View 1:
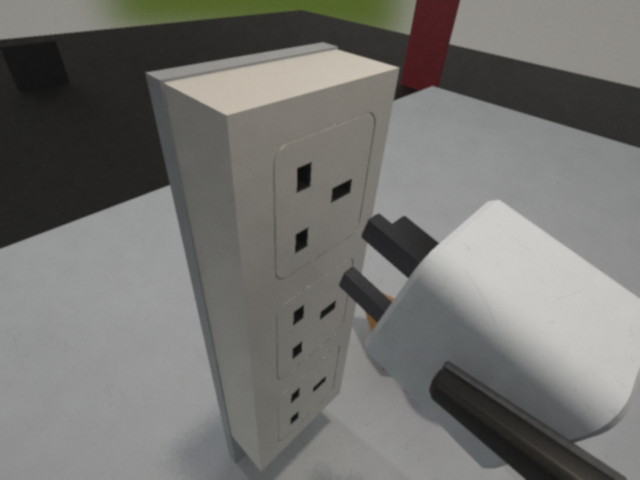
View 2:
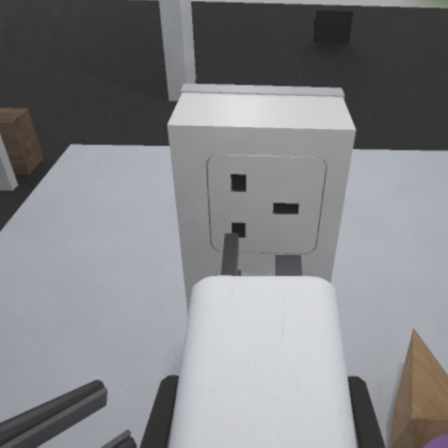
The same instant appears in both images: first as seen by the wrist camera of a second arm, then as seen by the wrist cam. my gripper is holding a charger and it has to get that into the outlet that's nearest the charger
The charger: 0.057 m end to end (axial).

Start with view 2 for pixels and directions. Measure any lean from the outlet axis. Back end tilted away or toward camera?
away
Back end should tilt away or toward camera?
toward
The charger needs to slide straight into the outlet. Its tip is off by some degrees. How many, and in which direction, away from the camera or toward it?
13 degrees, toward the camera.
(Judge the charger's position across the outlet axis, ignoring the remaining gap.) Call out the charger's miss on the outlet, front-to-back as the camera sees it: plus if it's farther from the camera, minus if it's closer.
+2.0 mm
